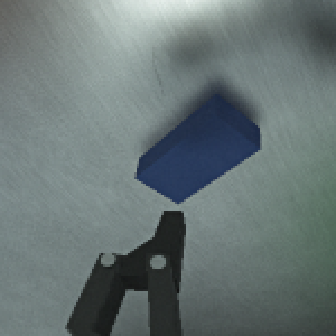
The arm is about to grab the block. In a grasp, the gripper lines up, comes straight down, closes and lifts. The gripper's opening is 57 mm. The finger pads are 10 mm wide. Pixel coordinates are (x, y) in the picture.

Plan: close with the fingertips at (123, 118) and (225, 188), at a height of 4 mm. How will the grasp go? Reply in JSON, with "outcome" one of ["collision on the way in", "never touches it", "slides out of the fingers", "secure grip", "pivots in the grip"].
{"outcome": "secure grip"}
